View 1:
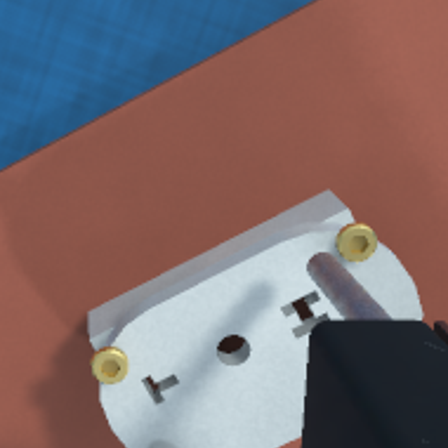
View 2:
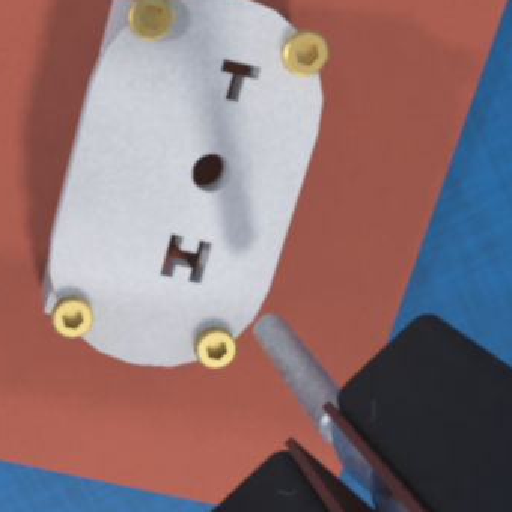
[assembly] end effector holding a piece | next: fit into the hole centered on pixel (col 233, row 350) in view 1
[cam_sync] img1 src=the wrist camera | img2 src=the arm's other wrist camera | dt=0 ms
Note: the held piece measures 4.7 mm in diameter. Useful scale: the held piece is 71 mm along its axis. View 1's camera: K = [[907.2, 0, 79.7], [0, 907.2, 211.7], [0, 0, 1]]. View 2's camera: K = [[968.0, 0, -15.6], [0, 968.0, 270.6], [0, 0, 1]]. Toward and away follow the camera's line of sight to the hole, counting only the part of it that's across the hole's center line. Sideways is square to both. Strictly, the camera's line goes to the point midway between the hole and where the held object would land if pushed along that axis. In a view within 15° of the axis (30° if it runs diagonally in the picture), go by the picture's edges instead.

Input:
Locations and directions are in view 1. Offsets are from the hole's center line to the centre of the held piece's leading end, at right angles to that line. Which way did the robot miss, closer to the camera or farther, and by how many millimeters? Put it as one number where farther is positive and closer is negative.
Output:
-11 mm

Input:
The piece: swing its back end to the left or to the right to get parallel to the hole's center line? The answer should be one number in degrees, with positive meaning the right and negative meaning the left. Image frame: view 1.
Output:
-2

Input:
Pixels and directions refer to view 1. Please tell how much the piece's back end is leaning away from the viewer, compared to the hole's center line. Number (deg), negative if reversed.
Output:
1
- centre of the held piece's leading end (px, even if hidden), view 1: [321, 265]
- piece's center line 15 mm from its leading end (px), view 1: [353, 302]
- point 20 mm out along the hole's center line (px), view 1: [255, 408]
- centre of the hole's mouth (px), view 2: [211, 172]
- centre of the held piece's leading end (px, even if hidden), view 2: [269, 328]
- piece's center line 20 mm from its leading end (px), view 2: [310, 384]
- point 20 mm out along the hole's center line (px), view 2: [245, 198]
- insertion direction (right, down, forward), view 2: [0.01, -0.26, 0.97]
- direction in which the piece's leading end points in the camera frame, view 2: [0.03, -0.28, 0.96]
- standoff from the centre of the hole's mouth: 11 mm
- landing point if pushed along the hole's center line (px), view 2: [249, 306]
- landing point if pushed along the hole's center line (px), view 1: [304, 243]
